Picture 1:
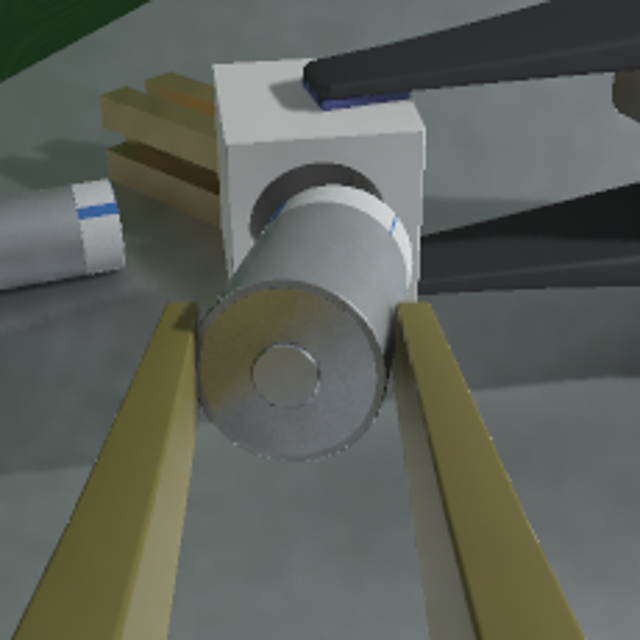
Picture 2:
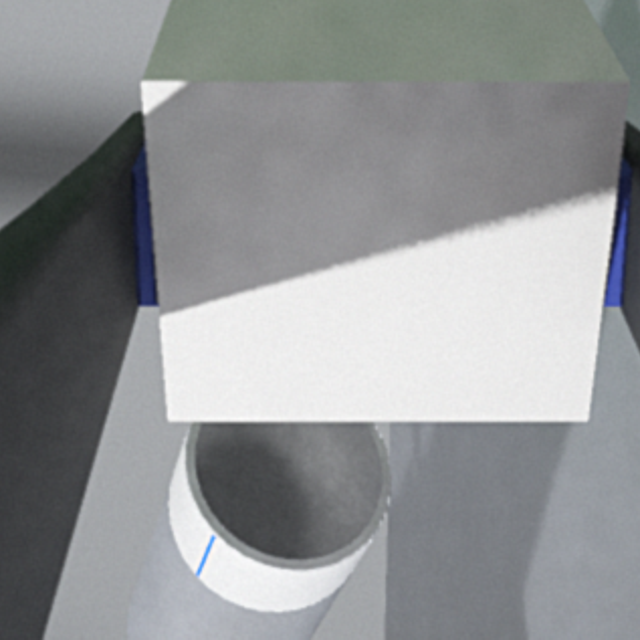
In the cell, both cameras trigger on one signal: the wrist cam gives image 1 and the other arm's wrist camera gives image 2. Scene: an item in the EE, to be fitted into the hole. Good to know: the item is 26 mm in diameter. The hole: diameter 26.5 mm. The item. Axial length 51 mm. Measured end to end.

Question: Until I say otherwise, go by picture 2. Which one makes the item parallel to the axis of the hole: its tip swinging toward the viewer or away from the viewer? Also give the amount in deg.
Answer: 16° away
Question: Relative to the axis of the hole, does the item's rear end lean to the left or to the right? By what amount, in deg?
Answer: 15° left
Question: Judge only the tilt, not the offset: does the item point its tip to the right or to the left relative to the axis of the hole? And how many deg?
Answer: 15° right
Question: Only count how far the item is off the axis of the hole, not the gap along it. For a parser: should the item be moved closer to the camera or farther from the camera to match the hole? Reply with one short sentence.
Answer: It should be moved closer to the camera.
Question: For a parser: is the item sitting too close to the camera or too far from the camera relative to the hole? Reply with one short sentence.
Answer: It is too far from the camera.
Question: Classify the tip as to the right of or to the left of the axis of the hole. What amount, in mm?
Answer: 8 mm left
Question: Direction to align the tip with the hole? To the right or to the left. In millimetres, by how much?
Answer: 8 mm right
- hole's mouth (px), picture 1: x=318, y=224
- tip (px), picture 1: x=335, y=259
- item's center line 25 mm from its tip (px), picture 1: x=314, y=308
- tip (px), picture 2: x=290, y=461
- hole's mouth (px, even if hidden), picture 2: x=360, y=290
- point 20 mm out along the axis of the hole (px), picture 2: x=358, y=428
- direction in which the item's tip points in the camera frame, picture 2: [0.25, -0.74, -0.62]
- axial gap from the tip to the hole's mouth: 26 mm
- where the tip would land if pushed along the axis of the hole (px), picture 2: x=286, y=287
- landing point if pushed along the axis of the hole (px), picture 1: x=315, y=186
